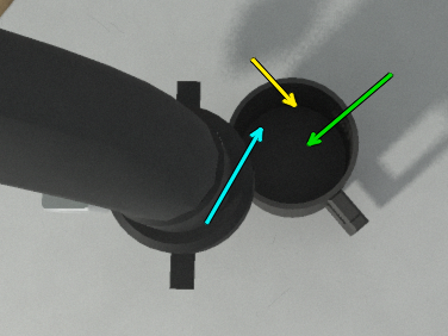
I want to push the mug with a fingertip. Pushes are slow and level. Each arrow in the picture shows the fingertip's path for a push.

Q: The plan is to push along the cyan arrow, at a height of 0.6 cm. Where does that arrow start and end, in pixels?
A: From [207, 222] to [260, 129]

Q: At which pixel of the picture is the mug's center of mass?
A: [297, 159]

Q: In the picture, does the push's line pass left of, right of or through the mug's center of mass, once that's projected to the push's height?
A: Left of it

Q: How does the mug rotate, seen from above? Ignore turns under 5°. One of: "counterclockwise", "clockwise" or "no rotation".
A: clockwise
